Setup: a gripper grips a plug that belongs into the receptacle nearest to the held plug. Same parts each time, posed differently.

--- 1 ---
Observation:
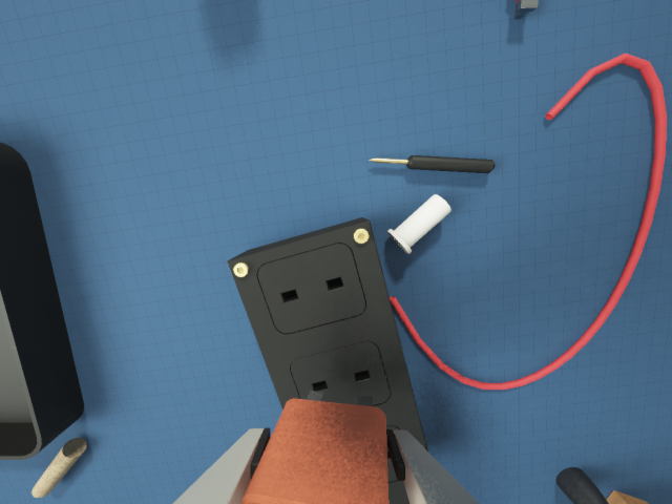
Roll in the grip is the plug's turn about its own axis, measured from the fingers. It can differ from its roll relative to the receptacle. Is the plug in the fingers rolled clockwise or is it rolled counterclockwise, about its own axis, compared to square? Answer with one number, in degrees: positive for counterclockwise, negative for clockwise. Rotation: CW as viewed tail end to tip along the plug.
3
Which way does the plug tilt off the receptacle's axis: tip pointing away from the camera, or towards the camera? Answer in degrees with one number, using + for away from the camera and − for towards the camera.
-1
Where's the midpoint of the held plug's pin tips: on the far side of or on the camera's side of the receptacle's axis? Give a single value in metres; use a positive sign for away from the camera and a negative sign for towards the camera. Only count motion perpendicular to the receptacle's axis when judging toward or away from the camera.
-0.002
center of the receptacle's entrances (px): [340, 381]
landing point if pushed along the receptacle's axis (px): [340, 377]

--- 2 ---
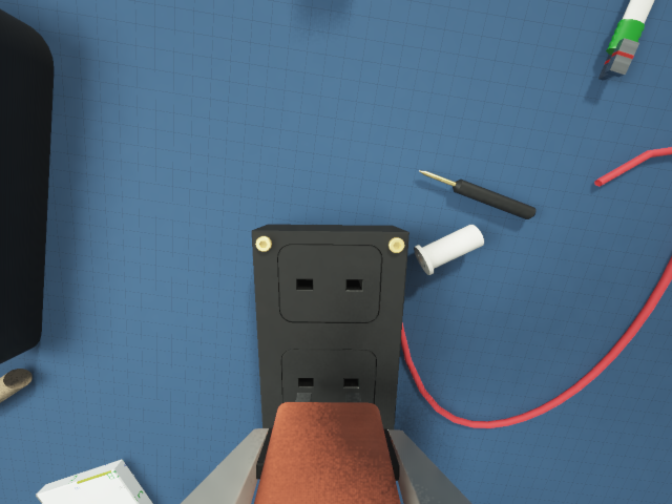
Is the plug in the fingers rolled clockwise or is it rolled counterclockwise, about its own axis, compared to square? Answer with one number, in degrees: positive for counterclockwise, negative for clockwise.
0
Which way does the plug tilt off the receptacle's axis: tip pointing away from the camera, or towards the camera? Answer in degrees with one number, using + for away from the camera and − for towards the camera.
0
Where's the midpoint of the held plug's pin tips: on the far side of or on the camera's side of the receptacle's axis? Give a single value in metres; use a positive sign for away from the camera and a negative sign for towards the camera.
0.000
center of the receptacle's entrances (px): [328, 383]
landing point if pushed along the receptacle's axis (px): [328, 383]

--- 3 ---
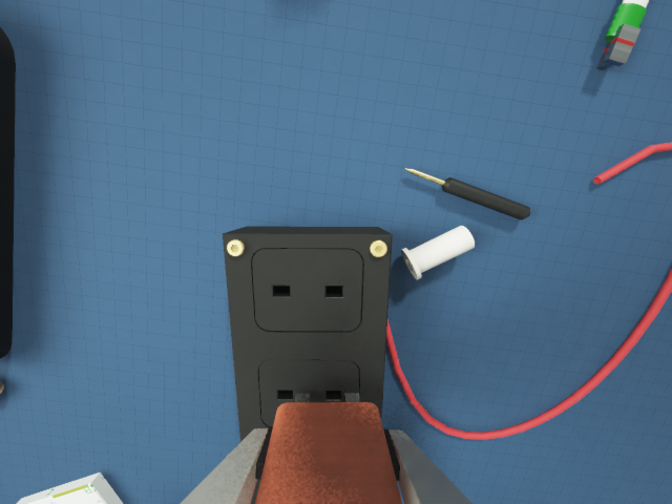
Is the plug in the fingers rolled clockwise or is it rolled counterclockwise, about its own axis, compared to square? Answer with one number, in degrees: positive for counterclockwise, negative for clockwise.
0
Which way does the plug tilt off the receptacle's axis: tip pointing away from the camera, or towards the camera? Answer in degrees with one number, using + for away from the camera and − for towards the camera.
0
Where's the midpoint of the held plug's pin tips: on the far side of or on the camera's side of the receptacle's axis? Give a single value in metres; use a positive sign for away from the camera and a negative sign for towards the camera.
-0.001
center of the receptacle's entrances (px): [309, 395]
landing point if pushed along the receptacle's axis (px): [327, 395]

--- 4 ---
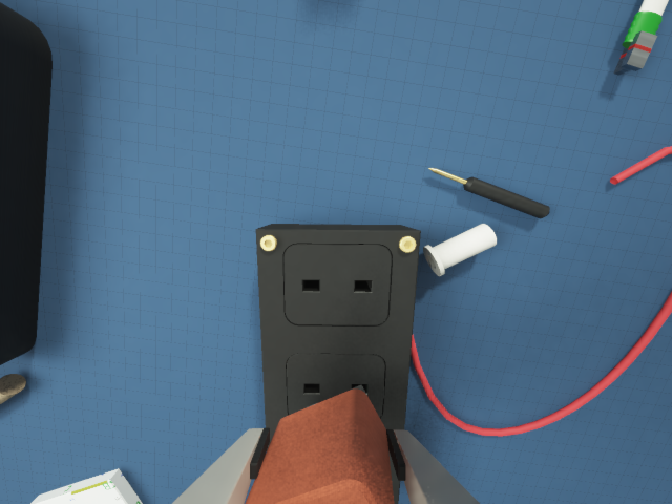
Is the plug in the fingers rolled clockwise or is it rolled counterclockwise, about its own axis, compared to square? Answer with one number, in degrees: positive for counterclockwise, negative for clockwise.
29
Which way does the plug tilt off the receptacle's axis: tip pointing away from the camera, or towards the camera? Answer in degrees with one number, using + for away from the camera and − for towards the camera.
3
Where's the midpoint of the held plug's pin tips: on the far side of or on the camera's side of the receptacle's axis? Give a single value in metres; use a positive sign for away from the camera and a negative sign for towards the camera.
0.003
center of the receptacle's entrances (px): [335, 389]
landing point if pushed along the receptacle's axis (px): [335, 394]

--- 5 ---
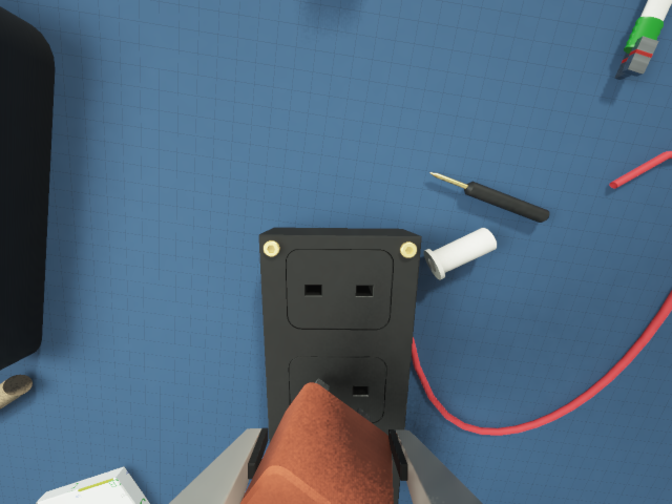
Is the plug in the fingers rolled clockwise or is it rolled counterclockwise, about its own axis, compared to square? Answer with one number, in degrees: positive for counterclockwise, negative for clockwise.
-32
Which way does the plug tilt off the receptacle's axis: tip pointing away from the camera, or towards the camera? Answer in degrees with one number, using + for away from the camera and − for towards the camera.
4
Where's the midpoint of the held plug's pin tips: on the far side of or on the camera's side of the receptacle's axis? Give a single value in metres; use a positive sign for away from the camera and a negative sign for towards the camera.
0.000
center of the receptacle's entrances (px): [337, 391]
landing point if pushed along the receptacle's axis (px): [341, 390]

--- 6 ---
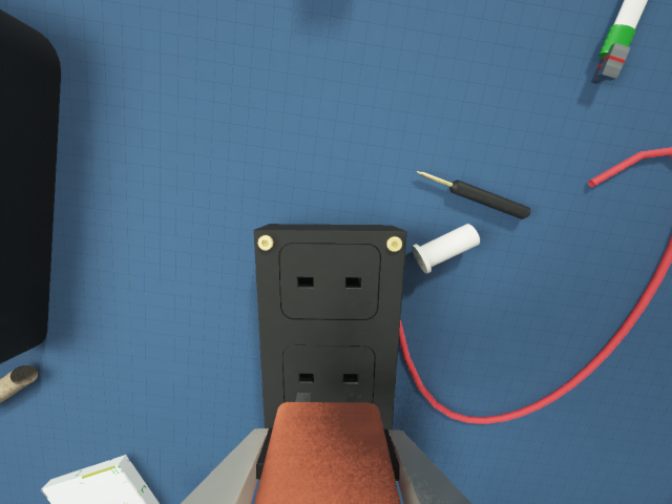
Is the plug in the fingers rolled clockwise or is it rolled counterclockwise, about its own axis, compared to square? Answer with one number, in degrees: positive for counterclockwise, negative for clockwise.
0
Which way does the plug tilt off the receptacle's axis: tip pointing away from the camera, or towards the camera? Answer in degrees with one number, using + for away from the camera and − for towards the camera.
0
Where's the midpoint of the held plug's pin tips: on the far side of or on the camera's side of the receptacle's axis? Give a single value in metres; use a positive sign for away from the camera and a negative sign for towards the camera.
0.000
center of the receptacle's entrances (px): [328, 378]
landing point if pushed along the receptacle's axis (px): [328, 378]

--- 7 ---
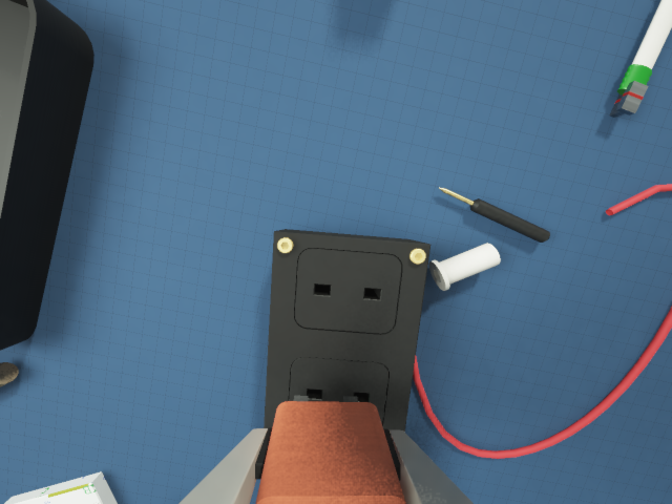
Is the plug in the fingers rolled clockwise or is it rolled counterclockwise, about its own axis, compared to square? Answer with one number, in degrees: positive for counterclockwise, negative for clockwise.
-2
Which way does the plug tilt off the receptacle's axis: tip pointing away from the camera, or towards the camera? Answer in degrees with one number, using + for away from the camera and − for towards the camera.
0
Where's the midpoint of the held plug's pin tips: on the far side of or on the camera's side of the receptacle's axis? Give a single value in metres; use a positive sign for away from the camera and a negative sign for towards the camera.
-0.001
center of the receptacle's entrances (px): [337, 396]
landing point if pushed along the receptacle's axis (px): [325, 395]

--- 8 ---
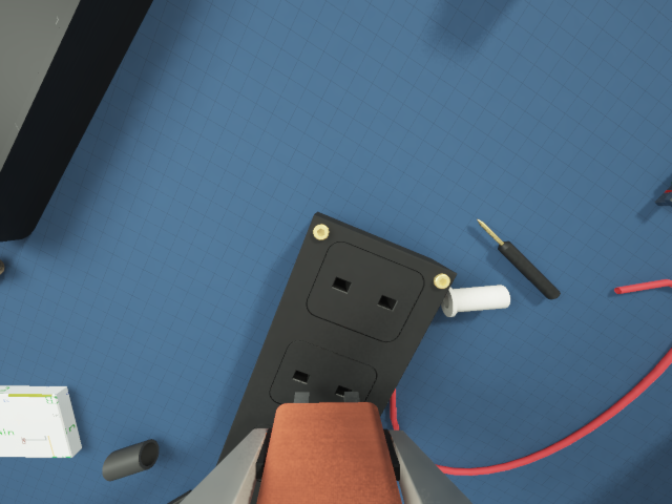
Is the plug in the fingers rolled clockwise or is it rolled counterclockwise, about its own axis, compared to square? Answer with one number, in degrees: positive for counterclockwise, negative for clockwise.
0
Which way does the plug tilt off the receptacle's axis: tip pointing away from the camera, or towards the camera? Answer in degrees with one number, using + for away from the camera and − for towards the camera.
-1
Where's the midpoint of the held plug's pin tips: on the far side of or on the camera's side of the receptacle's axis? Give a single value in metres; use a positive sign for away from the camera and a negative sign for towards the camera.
-0.001
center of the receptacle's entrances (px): [322, 384]
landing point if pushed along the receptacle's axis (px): [326, 383]
